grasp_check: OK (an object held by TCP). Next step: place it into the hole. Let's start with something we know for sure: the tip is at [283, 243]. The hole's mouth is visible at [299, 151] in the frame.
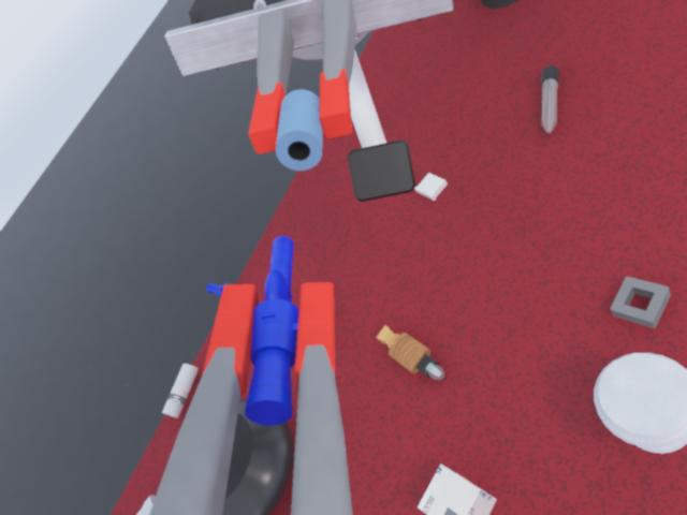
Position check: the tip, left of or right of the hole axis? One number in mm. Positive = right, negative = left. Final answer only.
-2.2
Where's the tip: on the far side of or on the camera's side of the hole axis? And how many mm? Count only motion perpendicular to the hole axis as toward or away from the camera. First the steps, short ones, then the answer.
Tip at [283, 243], hole at [299, 151]
Gap along the axis ≈ 15.4 mm
Pushed straight in, it lands at [286, 208]
Its miss has a component of 57.8 px away from the camera
Scale that way ≈ 2.95 px/mm
Offset = 57.8 / 2.95 = 19.6 mm
Answer: 19.6 mm to the far side
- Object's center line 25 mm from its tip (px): [277, 314]
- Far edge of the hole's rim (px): [298, 160]
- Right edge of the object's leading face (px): [293, 244]
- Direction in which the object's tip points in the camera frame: [-0.02, -0.69, 0.73]
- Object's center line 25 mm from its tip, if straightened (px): [277, 314]
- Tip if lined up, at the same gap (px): [296, 185]
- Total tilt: 0°
